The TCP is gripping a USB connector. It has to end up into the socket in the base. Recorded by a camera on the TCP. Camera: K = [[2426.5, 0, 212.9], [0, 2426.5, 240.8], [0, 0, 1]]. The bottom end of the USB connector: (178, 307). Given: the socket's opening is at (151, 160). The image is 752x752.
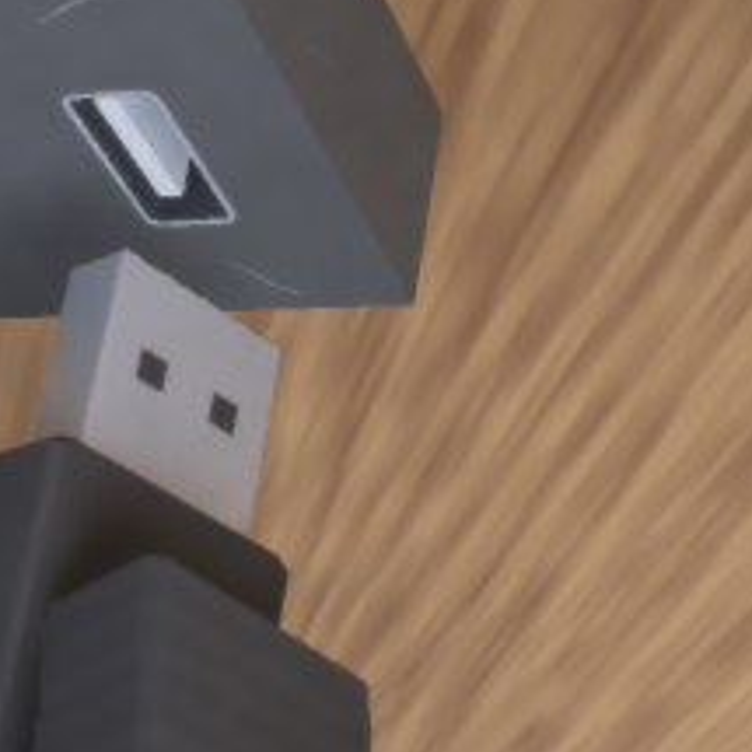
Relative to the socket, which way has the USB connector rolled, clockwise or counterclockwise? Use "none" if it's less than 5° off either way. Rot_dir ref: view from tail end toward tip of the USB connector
Counterclockwise

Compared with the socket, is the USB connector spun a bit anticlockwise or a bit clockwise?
anticlockwise

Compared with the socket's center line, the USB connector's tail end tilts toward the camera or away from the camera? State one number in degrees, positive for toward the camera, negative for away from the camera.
0
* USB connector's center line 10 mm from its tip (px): (143, 474)
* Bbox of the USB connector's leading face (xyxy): [69, 245, 283, 364]
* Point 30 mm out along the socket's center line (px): (37, 669)
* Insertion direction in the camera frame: [0.17, -0.85, 0.50]
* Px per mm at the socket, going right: 18.1
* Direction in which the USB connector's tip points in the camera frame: [0.17, -0.85, 0.50]
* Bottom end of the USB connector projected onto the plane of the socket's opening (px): (205, 175)
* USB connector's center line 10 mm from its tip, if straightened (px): (143, 474)
